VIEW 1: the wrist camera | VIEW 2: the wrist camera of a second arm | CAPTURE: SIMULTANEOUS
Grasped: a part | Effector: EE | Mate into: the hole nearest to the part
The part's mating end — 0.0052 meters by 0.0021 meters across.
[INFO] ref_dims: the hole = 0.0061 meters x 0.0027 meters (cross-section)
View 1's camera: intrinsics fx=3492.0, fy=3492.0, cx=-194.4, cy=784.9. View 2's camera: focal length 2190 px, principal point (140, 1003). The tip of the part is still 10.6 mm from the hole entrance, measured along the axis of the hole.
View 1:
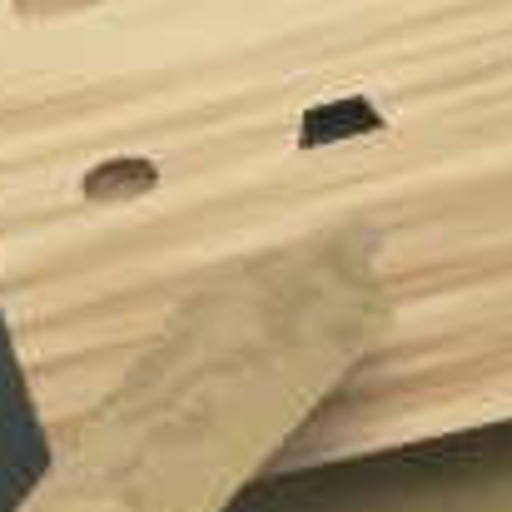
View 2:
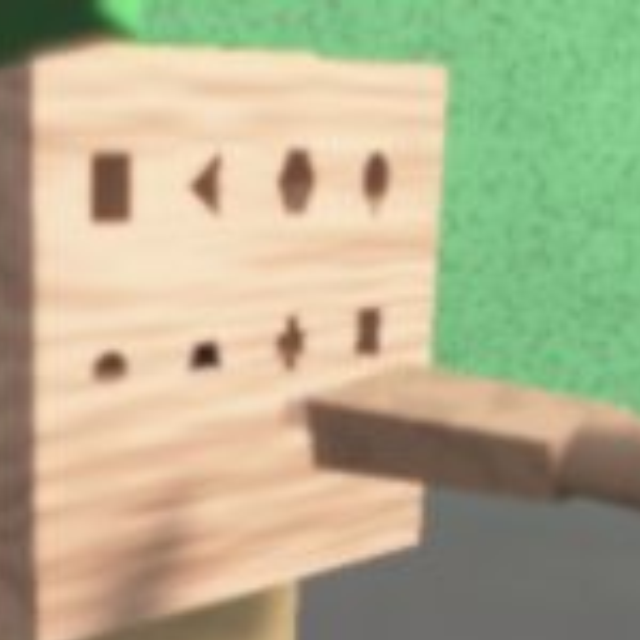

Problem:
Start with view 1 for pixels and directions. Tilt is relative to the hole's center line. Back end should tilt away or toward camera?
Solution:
toward

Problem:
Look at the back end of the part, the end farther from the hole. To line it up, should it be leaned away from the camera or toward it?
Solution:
Toward it

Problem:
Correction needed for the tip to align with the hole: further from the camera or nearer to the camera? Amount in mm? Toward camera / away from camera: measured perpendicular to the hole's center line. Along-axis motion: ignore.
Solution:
Nearer, 3 mm

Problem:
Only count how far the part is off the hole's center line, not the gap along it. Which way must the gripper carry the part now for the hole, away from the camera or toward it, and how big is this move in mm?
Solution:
Toward the camera, 3 mm.

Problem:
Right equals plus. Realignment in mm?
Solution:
-1 mm

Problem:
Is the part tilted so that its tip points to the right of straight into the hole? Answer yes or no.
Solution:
yes

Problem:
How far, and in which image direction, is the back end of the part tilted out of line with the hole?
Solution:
20° to the left
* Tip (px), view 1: (347, 235)
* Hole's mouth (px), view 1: (338, 120)
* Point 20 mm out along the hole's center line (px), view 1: (329, 240)
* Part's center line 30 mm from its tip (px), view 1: (149, 470)
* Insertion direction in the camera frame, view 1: [0.15, -0.52, 0.84]
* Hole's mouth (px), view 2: (205, 355)
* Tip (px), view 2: (300, 405)
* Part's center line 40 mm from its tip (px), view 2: (614, 460)
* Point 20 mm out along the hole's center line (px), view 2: (393, 372)
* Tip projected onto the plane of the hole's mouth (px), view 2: (204, 395)
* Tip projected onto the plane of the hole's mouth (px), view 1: (351, 172)

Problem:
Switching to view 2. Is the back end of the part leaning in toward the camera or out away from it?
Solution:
toward

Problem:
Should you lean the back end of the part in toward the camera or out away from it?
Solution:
away
